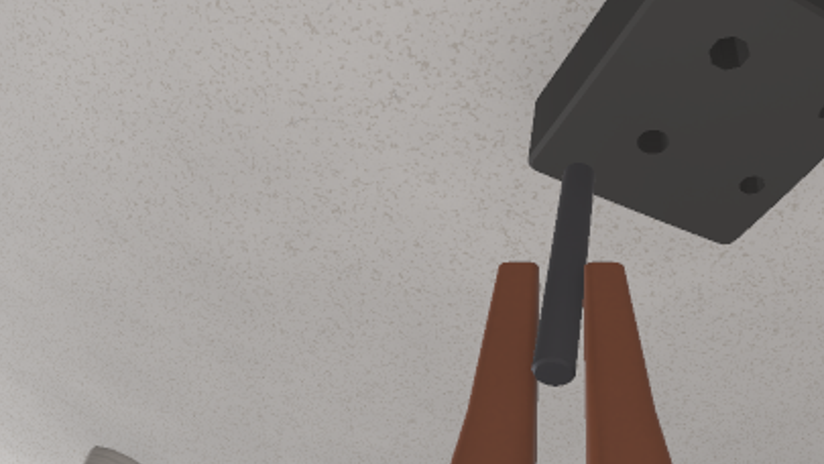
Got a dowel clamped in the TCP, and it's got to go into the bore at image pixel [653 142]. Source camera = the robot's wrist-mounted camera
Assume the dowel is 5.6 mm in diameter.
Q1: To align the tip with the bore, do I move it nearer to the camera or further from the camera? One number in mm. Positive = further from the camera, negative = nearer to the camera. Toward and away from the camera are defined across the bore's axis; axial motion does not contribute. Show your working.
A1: Tip at (579, 174), bore at (653, 142)
Gap along the axis ≈ 11.9 mm
Pushed straight in, it lands at (581, 129)
Its miss has a component of 13.1 px nearer to the camera
Scale that way ≈ 3.84 px/mm
Offset = 13.1 / 3.84 = 3.4 mm
Final answer: 3.4
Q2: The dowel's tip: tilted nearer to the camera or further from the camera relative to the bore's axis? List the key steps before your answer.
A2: If it were straight, the dowel would be seen about 46° from end-on
It's seen about 34° from end-on
Its rear end leans 46 - 34 = 12° nearer to the camera, so its tip points further from the camera
Final answer: further
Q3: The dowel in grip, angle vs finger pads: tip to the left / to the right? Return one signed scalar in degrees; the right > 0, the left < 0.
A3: 5
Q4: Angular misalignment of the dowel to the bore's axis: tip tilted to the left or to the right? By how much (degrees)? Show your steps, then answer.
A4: Tip at (579, 174)
30 mm back along its center line: (564, 289)
If it were straight, that would be at (570, 318)
The difference has a component of 4.5 px to the left
At about 6.87 px/mm, that's 4.5 / 6.87 = 0.7 mm
Its rear end leans asin(0.7 / 30) = 1° that way, so its tip points to the right
Final answer: right, 1°
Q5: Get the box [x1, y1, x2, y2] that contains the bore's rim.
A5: [636, 130, 669, 153]
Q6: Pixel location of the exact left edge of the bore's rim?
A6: (636, 142)
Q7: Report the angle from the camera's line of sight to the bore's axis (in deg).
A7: 44°
